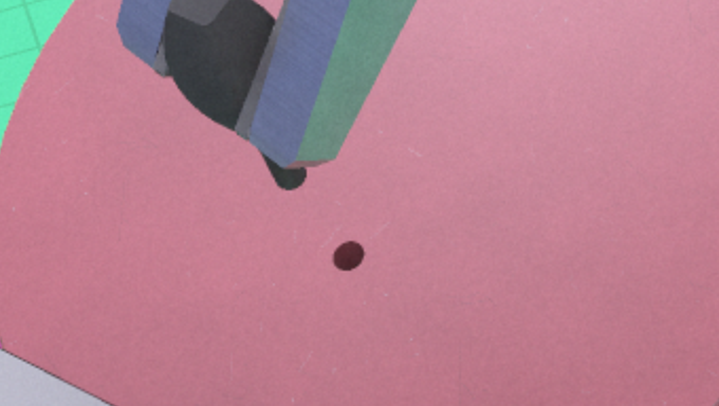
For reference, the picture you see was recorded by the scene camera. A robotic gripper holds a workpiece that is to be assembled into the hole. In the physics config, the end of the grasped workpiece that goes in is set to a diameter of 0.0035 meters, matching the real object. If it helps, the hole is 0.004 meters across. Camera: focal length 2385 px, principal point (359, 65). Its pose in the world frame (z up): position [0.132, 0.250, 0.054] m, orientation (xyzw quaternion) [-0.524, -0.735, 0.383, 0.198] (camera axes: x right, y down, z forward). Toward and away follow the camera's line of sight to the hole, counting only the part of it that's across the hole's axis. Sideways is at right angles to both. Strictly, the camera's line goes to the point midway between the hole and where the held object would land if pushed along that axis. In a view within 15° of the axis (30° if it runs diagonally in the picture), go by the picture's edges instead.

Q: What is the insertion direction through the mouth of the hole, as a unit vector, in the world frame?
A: [-0.32, 0.09, -0.94]
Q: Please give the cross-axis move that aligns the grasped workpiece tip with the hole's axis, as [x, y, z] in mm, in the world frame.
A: [-5.2, -5.3, 1.3]
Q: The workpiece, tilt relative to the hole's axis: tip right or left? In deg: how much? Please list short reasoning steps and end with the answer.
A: Tip at (291, 176)
30 mm back along its center line: (207, 13)
If it were straight, that would be at (188, 22)
The difference has a component of 21.3 px right
At about 10.29 px/mm, that's 21.3 / 10.29 = 2.1 mm
Its back end leans asin(2.1 / 30) = 4° that way, so its tip points left
Answer: Left, 4°
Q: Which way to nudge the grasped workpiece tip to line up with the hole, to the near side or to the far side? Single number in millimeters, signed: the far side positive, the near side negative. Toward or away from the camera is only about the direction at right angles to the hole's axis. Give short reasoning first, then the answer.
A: Tip at (291, 176), hole at (348, 256)
Gap along the axis ≈ 29.2 mm
Pushed straight in, it lands at (374, 302)
Its miss has a component of 52.9 px to the near side
Scale that way ≈ 7.06 px/mm
Offset = 52.9 / 7.06 = 7.5 mm
Answer: 7.5
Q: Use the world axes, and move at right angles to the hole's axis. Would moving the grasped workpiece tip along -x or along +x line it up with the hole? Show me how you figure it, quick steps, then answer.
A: Move right ≈ 0.4 mm, along [-0.69, 0.66, 0.30]
Move to the far side ≈ 7.5 mm, along [-0.65, -0.74, 0.15]
x: 0.4 × -0.69 + 7.5 × -0.65 = -5.2 mm
Answer: -x
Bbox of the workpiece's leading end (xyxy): [275, 162, 307, 190]
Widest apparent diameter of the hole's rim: 33 px
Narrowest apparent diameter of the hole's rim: 27 px
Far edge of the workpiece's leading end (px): (284, 165)
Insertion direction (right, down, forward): [0.31, 0.54, 0.78]
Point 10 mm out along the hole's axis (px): (321, 214)
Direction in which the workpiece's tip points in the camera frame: [0.25, 0.57, 0.79]
